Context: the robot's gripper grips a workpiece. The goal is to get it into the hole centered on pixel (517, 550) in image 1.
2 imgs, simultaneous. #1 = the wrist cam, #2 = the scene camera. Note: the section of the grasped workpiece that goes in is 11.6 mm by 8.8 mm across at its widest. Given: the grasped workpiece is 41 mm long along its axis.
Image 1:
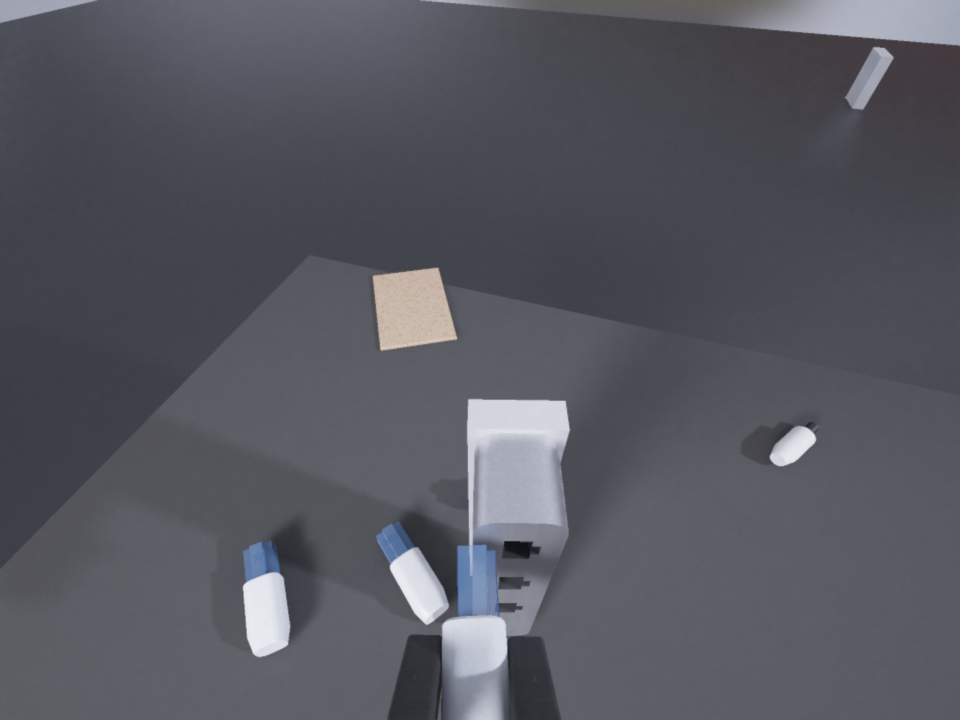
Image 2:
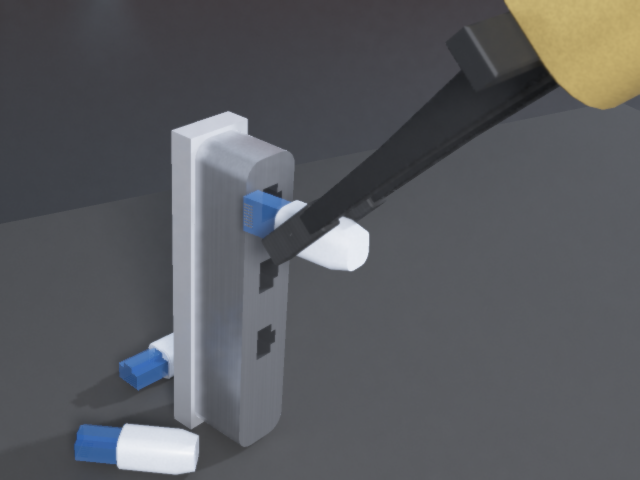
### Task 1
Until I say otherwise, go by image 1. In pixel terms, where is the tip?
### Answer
(471, 554)
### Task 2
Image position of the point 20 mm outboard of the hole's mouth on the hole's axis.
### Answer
(521, 645)
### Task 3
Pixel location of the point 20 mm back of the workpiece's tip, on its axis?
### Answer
(474, 651)
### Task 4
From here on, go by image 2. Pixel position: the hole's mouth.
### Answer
(269, 203)
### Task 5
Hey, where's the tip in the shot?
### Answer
(249, 210)
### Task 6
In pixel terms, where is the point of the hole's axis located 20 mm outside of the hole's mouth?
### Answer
(317, 224)
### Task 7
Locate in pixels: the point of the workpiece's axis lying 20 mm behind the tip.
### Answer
(300, 229)
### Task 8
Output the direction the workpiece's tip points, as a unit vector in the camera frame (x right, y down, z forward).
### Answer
[-0.79, -0.30, 0.54]
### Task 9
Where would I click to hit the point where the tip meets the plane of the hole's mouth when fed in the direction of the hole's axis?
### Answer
(245, 208)
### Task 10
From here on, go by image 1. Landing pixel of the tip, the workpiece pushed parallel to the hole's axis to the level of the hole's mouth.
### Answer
(472, 546)
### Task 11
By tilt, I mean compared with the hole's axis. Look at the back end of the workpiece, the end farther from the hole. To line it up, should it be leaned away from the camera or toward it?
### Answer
Away
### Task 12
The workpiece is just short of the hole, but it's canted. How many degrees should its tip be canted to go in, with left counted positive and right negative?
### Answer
-3°
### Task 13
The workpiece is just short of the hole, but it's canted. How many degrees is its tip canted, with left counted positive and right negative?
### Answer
+3°
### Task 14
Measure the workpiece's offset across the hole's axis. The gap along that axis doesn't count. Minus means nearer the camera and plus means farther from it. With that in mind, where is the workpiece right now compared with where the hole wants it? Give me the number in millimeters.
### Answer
-2 mm
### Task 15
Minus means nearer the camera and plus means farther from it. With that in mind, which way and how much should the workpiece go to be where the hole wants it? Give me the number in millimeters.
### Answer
+2 mm
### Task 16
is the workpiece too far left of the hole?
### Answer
yes
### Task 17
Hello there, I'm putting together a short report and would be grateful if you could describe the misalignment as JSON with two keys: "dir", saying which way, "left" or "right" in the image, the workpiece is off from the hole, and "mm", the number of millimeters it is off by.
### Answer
{"dir": "left", "mm": 11}
